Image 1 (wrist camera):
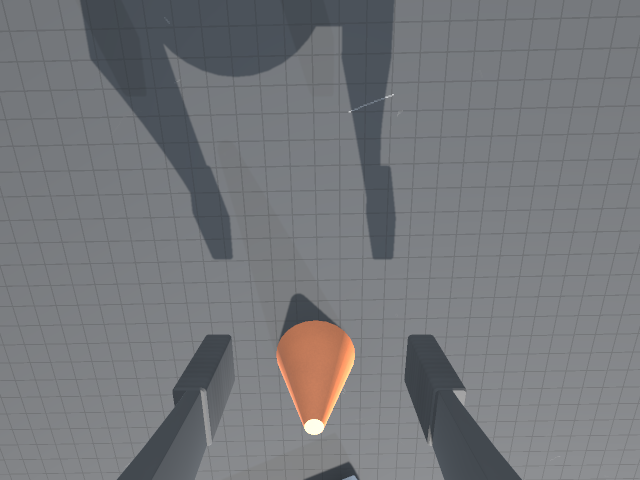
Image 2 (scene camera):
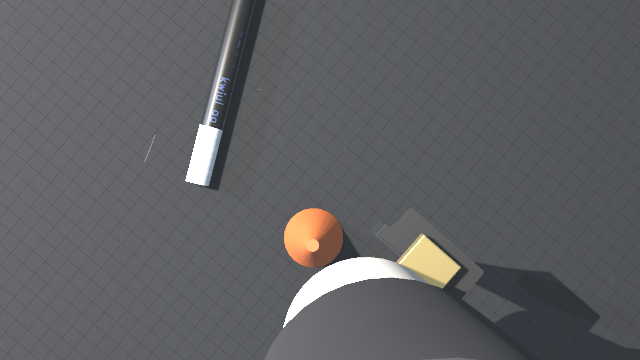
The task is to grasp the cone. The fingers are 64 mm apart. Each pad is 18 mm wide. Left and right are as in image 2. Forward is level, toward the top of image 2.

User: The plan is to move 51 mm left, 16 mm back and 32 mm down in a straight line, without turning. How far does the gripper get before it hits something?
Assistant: About 33 mm
